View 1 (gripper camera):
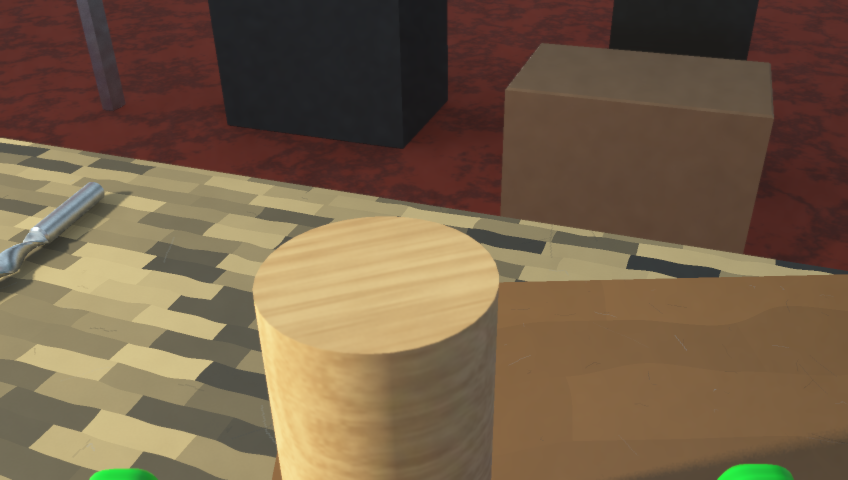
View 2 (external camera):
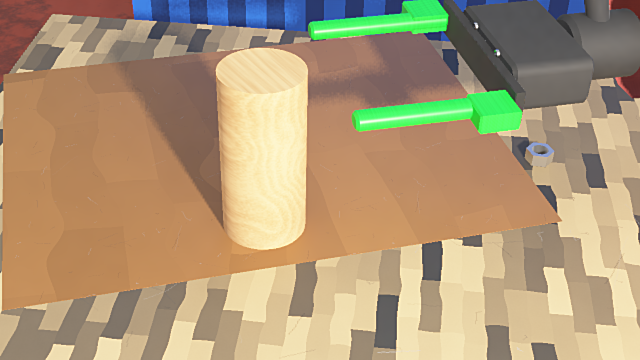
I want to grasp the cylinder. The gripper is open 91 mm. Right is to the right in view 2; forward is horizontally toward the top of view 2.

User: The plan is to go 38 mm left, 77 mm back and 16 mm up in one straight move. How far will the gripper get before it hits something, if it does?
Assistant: About 49 mm
